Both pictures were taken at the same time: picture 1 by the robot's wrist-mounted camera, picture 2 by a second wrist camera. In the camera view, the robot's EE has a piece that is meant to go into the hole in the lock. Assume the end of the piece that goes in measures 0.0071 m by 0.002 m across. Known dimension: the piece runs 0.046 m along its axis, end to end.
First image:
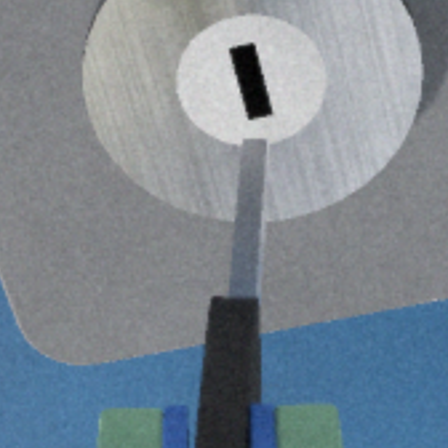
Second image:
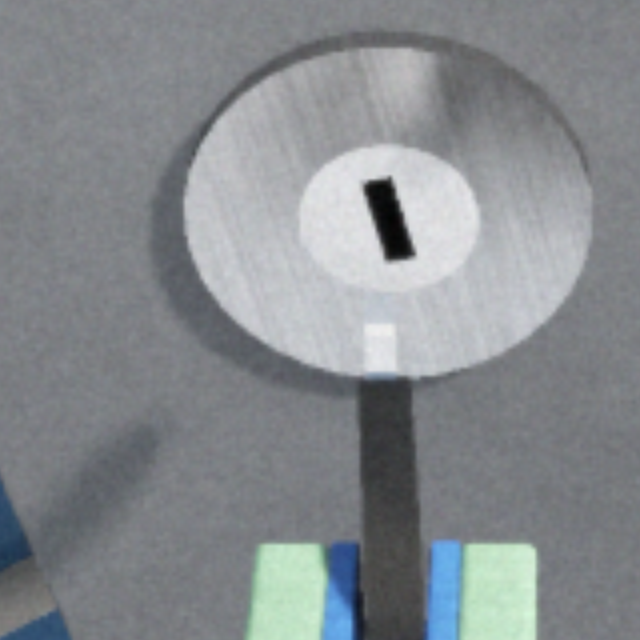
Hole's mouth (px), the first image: x=251, y=81
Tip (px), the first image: x=257, y=148
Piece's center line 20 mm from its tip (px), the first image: x=243, y=326
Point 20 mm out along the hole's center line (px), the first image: x=255, y=207
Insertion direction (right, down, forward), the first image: [0.06, -0.50, 0.86]
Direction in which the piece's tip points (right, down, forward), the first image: [0.12, -0.63, 0.76]
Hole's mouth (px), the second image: x=389, y=220
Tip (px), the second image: x=378, y=304
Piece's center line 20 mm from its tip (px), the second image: x=386, y=462
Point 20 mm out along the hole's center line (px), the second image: x=377, y=400
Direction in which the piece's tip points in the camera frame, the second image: [-0.09, -0.35, 0.93]
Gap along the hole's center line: 11 mm
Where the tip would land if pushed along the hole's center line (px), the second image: x=384, y=214
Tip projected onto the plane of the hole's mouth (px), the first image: x=255, y=86
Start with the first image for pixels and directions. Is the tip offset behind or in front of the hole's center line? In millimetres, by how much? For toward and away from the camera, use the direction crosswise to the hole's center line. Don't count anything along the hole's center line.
0 mm
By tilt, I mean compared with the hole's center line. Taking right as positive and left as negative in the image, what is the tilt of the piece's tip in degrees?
4°
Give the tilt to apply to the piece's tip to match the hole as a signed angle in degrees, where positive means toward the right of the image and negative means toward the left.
-4°
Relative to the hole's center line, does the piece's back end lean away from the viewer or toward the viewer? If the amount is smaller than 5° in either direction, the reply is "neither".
Away
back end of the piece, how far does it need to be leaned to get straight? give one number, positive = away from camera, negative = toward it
-9°
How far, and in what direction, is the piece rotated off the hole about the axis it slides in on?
13 degrees clockwise
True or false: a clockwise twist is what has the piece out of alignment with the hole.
True
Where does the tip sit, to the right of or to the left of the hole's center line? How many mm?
0 mm
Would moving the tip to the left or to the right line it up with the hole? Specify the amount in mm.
0 mm
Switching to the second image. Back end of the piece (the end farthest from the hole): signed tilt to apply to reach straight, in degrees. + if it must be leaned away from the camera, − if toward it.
10°
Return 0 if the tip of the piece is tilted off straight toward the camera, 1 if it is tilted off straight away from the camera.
1
